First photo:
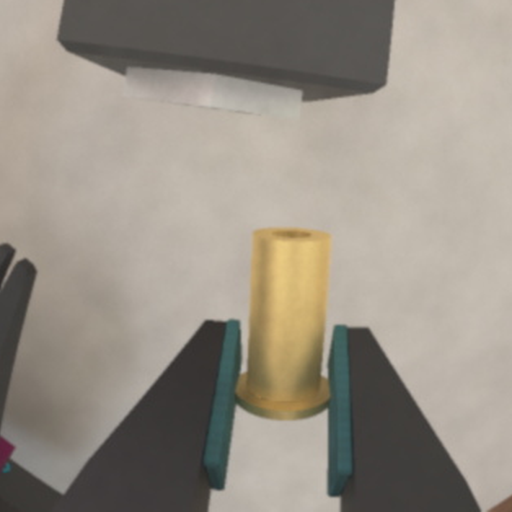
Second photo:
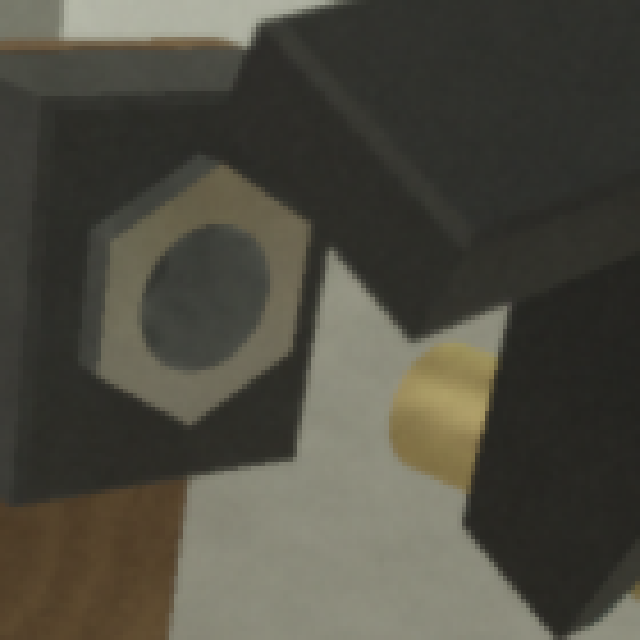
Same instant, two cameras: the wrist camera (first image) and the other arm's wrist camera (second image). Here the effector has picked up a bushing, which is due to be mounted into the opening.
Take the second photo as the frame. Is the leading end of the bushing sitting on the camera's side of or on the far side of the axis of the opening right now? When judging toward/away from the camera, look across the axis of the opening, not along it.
far side
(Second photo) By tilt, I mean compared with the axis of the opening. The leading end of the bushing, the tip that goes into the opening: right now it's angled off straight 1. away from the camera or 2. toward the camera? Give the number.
2
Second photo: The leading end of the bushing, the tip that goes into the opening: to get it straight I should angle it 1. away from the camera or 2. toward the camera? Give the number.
1
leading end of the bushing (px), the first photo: [292, 234]
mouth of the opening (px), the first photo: [211, 108]
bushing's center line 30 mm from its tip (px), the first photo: [282, 393]
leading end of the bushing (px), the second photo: [437, 406]
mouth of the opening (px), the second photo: [205, 299]
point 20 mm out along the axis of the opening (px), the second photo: [327, 368]
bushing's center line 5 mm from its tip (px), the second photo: [475, 422]
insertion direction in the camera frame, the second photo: [-0.48, -0.42, 0.77]
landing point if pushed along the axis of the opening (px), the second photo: [320, 341]
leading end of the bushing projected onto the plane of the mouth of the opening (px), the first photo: [307, 121]
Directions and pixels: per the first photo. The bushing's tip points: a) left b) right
a
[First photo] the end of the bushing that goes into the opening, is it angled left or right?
left
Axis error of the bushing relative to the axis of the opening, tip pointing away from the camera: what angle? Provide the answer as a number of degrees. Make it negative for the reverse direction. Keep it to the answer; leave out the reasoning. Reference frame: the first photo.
3
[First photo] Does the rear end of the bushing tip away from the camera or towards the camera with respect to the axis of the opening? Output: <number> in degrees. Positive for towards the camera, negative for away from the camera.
3
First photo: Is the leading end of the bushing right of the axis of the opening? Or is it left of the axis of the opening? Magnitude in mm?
right, 15.0 mm
